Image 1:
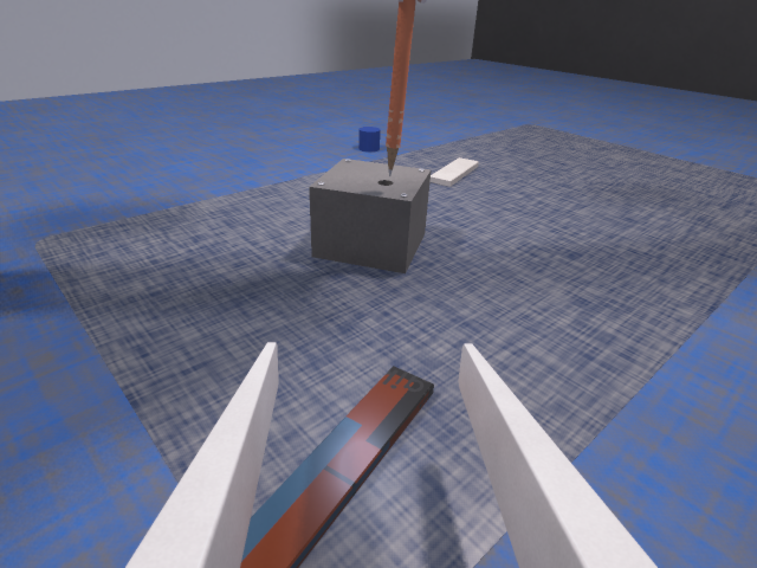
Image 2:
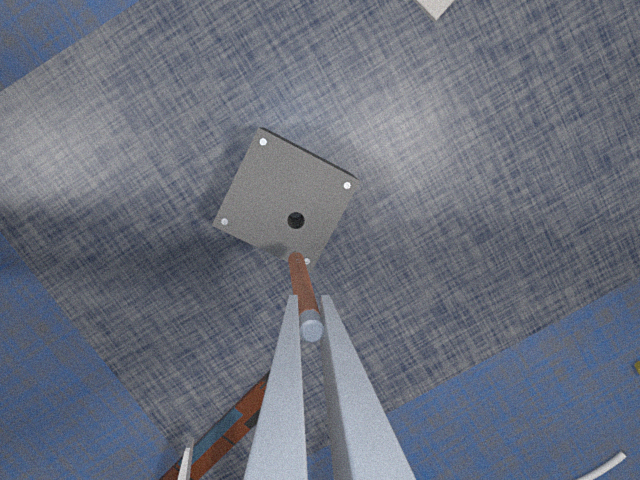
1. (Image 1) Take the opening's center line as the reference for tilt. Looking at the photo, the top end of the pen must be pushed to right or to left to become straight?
left

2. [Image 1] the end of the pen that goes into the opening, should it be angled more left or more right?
right

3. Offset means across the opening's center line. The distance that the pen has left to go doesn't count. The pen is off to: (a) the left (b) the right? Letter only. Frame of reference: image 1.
b

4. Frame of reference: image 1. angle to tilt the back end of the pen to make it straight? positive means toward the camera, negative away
+1.8°

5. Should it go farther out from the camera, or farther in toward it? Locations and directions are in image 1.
Farther out from the camera, 15 mm.
